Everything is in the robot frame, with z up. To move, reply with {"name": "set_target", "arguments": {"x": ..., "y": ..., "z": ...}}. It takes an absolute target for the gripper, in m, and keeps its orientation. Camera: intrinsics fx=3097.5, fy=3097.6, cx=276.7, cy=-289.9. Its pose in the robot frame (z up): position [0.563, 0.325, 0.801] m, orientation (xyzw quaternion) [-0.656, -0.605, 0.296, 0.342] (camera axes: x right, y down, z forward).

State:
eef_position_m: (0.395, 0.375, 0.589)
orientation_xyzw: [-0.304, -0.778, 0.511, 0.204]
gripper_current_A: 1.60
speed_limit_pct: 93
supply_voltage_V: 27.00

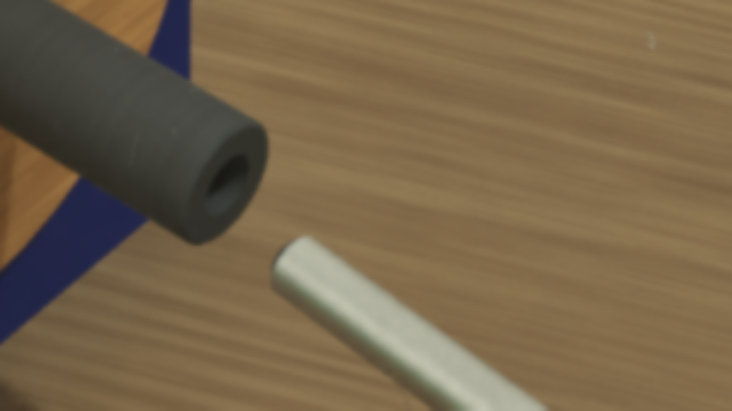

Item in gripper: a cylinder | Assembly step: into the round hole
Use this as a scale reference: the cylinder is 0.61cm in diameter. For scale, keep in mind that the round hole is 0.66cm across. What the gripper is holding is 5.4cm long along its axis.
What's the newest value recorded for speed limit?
93%
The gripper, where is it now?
(0.395, 0.375, 0.589)
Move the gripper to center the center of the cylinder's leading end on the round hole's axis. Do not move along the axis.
{"name": "set_target", "arguments": {"x": 0.391, "y": 0.379, "z": 0.587}}
